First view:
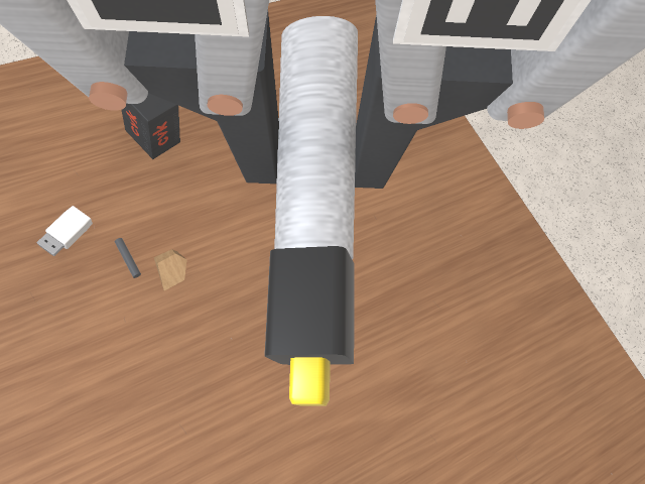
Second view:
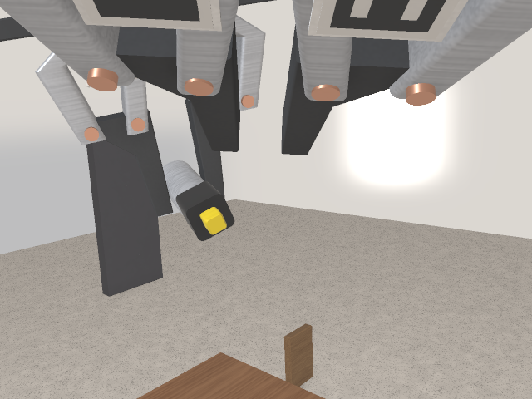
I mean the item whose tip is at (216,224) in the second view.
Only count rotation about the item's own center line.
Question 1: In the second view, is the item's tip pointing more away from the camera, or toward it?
toward
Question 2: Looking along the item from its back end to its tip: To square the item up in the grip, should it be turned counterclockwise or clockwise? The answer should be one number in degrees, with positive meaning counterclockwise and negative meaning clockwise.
+14
